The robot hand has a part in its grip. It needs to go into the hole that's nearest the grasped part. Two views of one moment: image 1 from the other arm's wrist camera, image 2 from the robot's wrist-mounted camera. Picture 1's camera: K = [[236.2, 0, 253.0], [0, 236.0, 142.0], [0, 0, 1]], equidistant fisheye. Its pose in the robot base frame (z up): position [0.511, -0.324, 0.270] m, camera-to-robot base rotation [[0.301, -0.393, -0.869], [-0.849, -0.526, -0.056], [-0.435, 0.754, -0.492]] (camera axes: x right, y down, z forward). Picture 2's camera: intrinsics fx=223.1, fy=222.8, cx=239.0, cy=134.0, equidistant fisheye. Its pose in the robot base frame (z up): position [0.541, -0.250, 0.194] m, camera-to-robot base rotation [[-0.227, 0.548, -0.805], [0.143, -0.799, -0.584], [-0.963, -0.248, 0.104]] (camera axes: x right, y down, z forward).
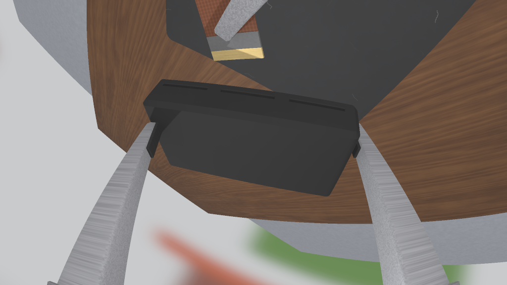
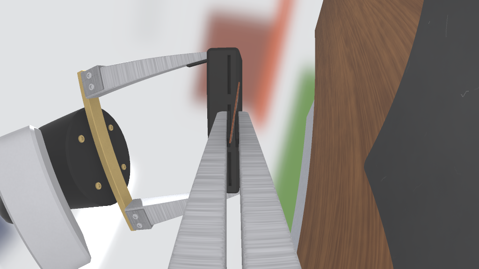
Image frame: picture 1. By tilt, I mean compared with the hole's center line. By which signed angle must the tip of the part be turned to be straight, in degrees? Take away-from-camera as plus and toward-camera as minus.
+8.2°

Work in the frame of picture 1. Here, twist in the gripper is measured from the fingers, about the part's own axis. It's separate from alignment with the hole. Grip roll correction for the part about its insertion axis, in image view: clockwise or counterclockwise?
counterclockwise

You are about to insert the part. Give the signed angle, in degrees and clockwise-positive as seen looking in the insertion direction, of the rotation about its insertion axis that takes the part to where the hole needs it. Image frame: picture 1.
-8.4°

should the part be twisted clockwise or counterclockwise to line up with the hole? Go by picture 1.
counterclockwise

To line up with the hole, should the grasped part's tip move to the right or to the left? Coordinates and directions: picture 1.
Right

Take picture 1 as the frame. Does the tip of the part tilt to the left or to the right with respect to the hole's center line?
Right

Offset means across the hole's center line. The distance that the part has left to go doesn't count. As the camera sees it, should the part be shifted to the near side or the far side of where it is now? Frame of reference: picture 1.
the near side
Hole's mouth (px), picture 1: [246, 93]
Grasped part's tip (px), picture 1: [237, 58]
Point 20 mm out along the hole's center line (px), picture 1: [245, 46]
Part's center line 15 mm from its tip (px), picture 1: [227, 20]
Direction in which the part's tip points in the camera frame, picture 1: [0.21, 0.72, 0.66]
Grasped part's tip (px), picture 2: [234, 120]
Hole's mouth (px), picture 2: [229, 123]
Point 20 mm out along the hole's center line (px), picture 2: [225, 131]
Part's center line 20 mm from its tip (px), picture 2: [234, 116]
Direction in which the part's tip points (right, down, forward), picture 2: [-0.03, 0.01, 1.00]
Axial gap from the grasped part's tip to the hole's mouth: 12.8 mm
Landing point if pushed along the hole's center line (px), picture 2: [235, 116]
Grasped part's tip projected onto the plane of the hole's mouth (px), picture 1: [239, 86]
